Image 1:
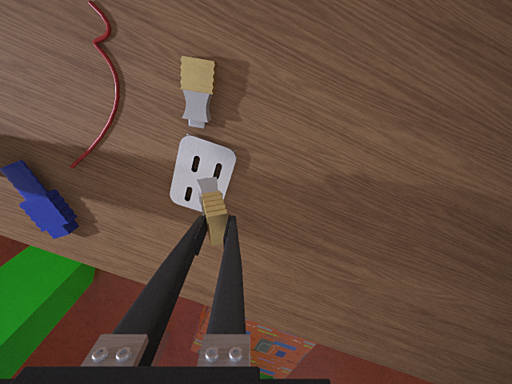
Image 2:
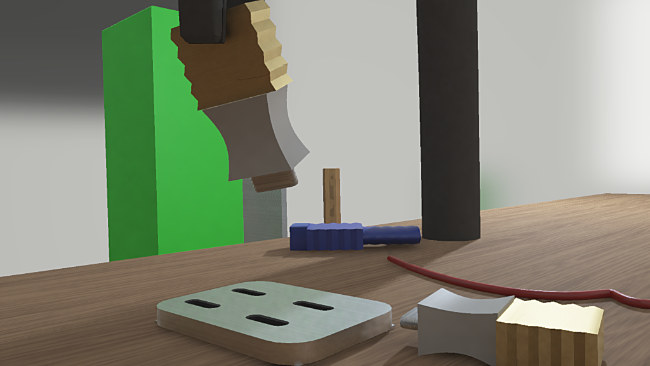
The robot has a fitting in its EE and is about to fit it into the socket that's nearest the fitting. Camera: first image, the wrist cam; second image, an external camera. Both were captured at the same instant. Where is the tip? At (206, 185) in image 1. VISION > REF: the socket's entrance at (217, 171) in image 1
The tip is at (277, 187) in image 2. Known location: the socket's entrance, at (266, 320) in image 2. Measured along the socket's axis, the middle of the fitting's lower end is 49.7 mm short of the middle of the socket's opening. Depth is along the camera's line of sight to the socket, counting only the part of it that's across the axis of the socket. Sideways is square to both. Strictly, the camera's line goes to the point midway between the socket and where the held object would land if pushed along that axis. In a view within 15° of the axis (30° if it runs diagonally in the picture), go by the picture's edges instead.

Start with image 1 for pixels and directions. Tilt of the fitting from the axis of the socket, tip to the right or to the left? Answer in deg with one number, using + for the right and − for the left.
-22
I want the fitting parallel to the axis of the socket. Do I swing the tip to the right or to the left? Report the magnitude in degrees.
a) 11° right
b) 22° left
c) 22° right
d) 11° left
c
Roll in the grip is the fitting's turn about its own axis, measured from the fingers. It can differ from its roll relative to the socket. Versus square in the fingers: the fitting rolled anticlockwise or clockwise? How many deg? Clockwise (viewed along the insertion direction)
1° clockwise
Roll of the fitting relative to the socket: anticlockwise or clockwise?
Anticlockwise
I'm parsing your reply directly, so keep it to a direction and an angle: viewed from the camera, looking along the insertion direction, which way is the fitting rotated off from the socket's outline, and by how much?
counterclockwise 19°
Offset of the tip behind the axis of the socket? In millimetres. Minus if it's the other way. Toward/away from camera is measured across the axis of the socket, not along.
-5
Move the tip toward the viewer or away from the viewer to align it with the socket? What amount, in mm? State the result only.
5 mm away
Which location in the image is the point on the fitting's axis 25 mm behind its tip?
(210, 200)
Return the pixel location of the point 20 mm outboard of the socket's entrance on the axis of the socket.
(213, 178)
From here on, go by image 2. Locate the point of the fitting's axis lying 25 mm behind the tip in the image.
(254, 123)
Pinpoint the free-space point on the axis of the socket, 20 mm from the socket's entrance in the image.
(265, 267)
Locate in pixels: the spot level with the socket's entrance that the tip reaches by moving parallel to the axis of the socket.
(280, 321)
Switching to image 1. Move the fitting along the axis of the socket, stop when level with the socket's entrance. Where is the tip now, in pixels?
(217, 166)
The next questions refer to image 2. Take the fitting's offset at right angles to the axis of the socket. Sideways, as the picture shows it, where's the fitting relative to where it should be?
Too far right
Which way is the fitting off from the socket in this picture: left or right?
right
